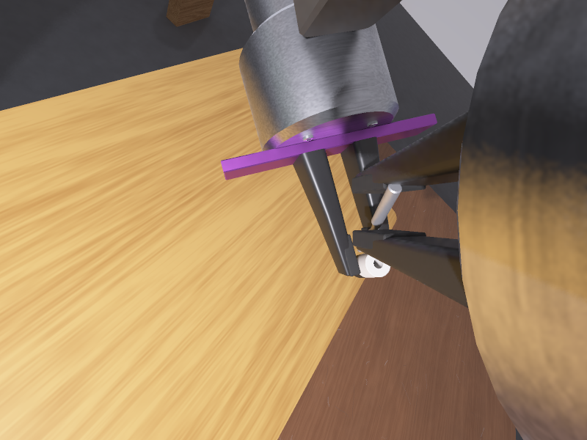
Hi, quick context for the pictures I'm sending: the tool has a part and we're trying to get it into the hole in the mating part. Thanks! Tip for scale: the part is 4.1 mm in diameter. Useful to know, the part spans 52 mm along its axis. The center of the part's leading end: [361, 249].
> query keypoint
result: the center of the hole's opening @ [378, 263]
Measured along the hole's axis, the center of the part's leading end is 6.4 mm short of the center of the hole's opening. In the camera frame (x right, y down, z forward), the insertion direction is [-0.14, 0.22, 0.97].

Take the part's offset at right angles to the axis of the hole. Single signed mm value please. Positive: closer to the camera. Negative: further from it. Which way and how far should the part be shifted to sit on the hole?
-9.1

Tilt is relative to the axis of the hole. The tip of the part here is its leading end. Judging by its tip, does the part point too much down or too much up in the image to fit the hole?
down

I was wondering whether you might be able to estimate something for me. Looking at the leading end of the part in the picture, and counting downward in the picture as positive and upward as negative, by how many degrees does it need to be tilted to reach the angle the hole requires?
-16°

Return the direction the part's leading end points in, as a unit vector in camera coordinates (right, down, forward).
[0.02, 0.45, 0.89]

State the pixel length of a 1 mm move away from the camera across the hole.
1.9

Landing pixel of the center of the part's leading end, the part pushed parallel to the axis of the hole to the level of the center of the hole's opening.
[356, 251]

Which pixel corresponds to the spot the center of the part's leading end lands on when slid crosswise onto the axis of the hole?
[384, 262]

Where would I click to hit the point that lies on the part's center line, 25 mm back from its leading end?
[374, 226]

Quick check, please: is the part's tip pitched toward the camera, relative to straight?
No

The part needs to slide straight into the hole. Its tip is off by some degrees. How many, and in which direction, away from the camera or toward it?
6 degrees, away from the camera.
